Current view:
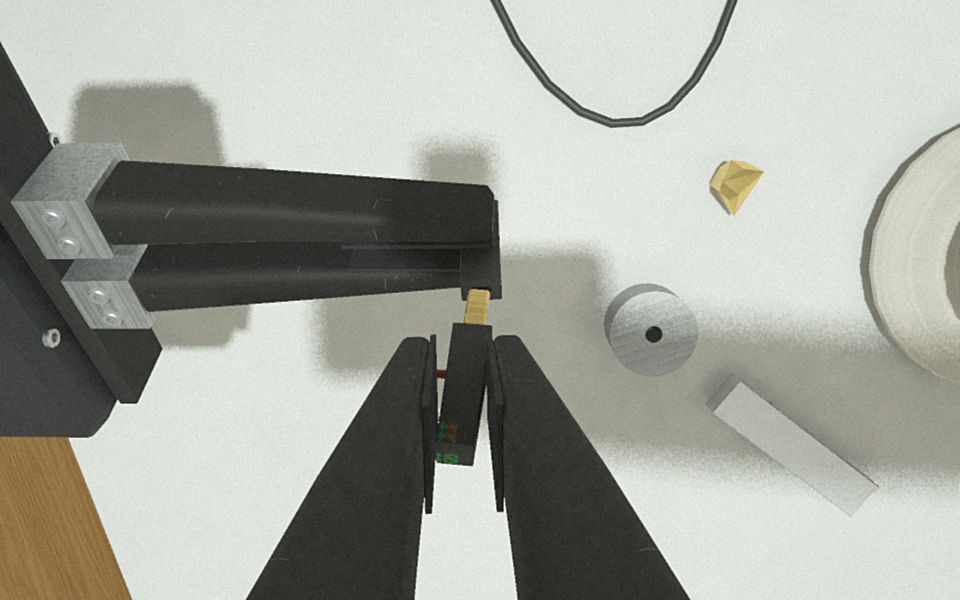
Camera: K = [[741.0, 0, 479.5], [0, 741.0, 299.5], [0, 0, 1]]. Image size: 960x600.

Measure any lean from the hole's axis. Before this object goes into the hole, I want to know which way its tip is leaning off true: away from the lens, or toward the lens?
Away from the lens
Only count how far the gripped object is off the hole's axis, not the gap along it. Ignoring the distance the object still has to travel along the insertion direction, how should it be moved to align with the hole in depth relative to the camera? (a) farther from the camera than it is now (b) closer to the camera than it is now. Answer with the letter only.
a
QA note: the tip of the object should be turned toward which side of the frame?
Left
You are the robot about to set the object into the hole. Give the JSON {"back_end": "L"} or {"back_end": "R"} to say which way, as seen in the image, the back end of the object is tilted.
{"back_end": "L"}
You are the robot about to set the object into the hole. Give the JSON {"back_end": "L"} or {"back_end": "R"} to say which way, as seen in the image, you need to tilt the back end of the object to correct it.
{"back_end": "R"}
